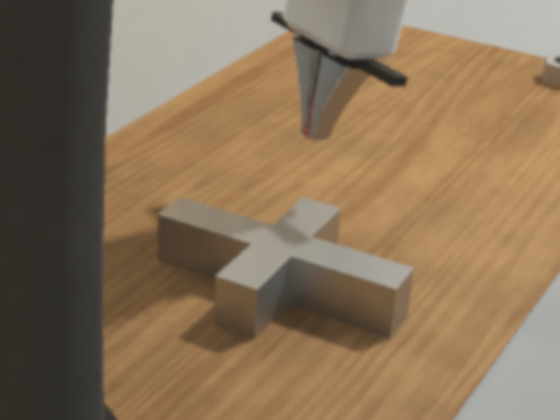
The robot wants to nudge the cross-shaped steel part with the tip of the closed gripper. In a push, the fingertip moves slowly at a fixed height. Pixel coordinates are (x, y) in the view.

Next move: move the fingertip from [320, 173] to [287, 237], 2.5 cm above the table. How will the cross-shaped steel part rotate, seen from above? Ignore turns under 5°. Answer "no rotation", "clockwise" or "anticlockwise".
no rotation
